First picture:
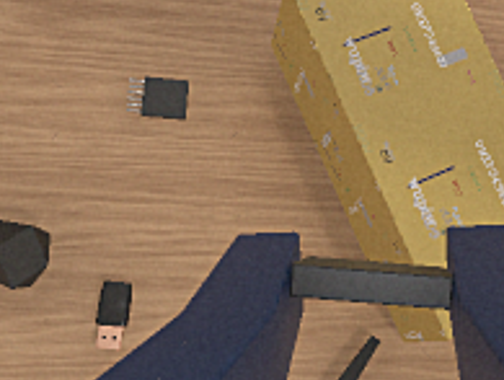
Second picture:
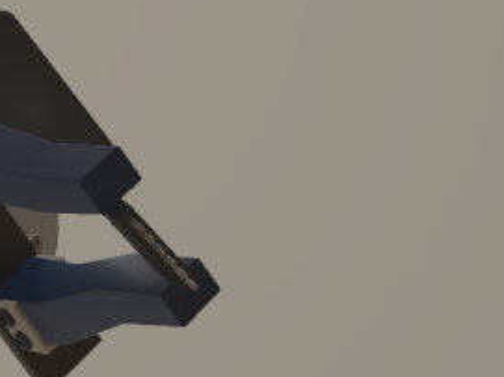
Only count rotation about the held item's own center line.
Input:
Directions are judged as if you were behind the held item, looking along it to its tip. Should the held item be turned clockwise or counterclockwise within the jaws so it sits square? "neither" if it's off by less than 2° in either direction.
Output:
Counterclockwise
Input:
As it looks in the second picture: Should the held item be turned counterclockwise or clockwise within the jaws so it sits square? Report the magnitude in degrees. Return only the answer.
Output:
Clockwise, 7°
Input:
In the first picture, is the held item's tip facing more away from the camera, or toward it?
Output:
Away
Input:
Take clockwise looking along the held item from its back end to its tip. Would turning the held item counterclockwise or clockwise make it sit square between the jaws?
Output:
Counterclockwise
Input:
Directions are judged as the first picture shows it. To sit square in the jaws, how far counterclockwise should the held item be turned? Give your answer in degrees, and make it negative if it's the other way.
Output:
7
